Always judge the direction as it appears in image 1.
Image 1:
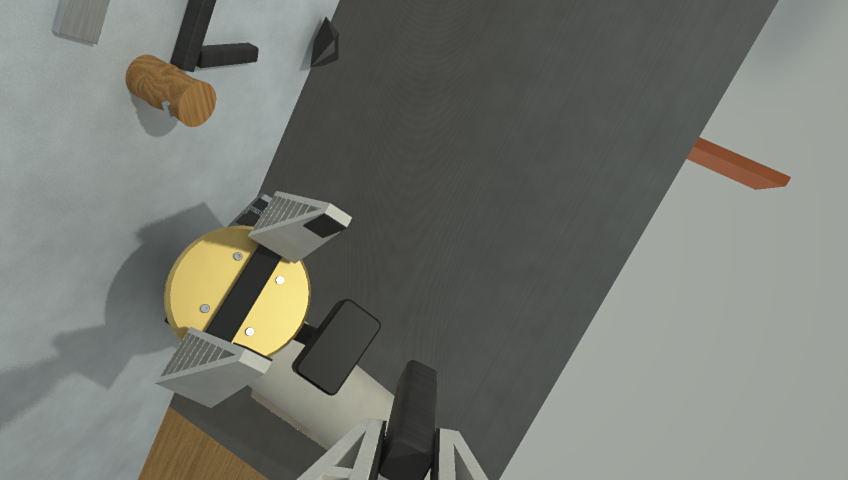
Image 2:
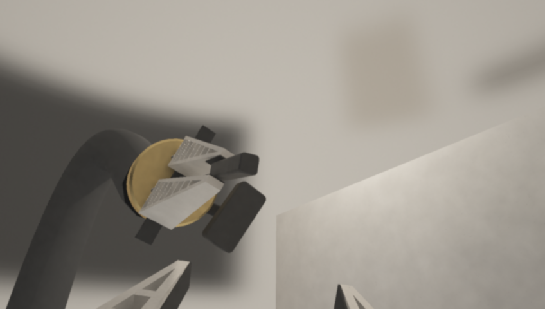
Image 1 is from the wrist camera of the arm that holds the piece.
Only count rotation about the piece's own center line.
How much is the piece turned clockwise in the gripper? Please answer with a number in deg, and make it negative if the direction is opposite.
+19
